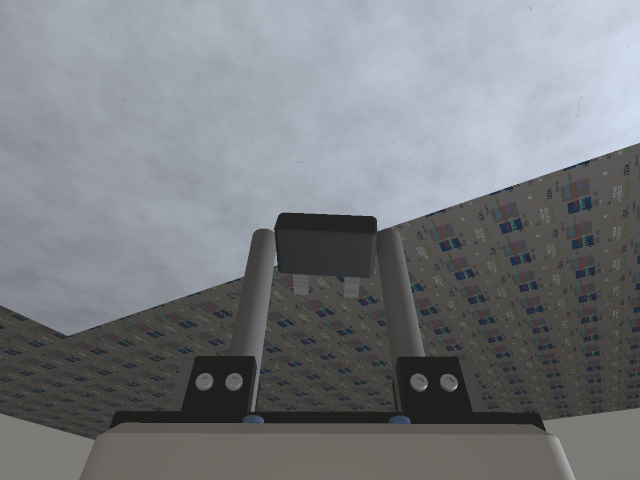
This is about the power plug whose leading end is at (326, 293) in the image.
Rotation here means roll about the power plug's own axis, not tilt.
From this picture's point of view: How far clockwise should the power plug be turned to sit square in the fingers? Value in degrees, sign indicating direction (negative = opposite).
-5
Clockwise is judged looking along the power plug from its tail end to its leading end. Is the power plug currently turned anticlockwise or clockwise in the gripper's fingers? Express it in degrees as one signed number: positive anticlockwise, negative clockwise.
-5
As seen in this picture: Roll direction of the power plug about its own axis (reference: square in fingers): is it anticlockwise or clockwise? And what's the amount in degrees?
5° clockwise
